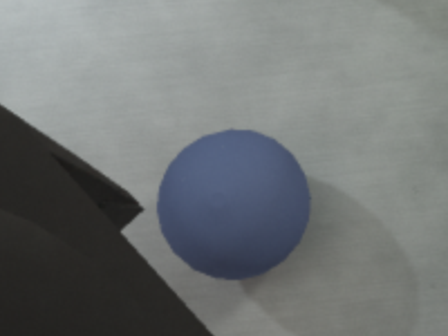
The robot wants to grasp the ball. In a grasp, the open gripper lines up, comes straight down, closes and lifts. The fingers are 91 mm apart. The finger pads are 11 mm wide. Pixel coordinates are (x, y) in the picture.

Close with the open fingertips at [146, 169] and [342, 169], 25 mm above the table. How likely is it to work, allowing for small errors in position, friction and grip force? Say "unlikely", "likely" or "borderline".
likely
